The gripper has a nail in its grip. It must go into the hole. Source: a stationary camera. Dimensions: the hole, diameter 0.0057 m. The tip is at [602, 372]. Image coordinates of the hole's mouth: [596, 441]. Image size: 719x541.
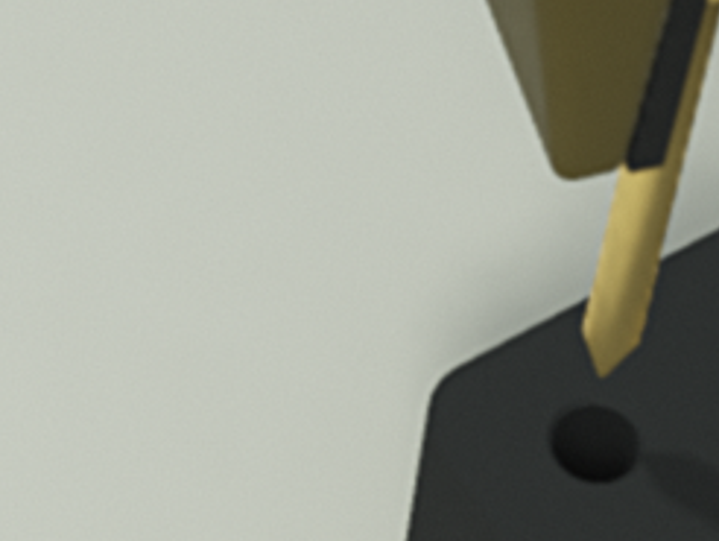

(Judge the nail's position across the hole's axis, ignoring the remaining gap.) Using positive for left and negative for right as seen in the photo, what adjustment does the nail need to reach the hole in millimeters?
-1 mm
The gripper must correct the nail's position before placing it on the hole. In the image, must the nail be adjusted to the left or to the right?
To the right
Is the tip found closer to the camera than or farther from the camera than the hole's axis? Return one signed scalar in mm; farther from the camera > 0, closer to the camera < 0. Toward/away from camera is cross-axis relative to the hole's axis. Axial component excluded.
1
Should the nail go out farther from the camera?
No
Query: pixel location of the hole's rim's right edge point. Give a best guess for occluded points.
[640, 451]
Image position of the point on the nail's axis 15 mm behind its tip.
[631, 249]
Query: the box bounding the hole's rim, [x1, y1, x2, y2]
[552, 402, 640, 480]
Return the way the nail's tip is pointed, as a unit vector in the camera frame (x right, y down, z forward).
[-0.01, 0.50, 0.86]
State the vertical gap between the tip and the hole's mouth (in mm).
7
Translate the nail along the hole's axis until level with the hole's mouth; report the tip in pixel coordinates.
[589, 425]
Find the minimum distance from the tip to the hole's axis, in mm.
1
